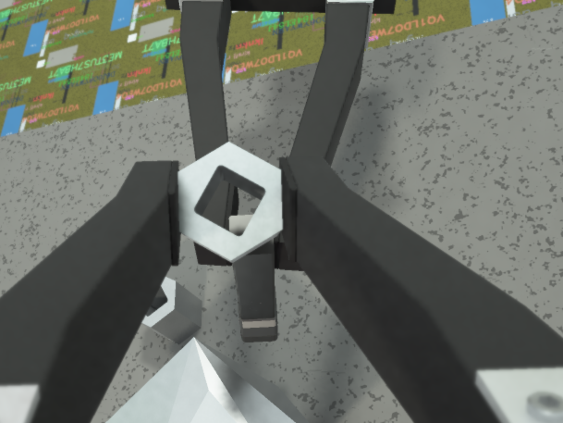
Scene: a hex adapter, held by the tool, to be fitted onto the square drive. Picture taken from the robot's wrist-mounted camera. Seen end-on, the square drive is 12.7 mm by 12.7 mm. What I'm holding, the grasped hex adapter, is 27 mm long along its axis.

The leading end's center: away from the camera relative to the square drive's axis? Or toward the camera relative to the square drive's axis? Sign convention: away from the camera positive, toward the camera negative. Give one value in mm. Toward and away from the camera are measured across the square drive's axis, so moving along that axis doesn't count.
1.0
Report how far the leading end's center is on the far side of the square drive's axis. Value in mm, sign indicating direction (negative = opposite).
1.0
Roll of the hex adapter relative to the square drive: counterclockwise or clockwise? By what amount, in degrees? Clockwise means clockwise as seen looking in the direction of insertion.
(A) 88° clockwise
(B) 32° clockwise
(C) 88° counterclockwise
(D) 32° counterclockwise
B
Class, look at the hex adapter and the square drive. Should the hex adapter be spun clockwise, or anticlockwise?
anticlockwise
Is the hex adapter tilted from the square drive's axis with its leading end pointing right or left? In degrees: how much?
0°
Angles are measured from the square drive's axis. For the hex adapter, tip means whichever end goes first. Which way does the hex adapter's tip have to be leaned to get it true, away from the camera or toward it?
Toward
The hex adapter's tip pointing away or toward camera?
away
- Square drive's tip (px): [251, 234]
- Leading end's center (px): [231, 211]
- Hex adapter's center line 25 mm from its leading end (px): [230, 201]
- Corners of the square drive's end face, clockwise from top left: [228, 215], [271, 213], [274, 253], [230, 255]
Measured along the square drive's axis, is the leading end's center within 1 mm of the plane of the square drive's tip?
No
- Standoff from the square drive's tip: 15.3 mm
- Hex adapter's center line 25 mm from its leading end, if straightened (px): [225, 168]
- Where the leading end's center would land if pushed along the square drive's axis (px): [234, 232]
